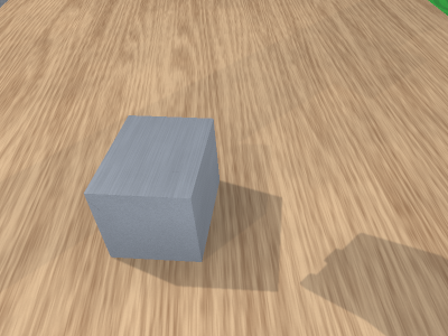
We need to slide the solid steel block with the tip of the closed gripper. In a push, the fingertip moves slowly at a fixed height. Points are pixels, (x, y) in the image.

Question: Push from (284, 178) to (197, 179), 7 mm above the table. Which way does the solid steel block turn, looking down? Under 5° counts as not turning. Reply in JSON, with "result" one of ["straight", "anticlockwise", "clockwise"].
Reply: {"result": "anticlockwise"}
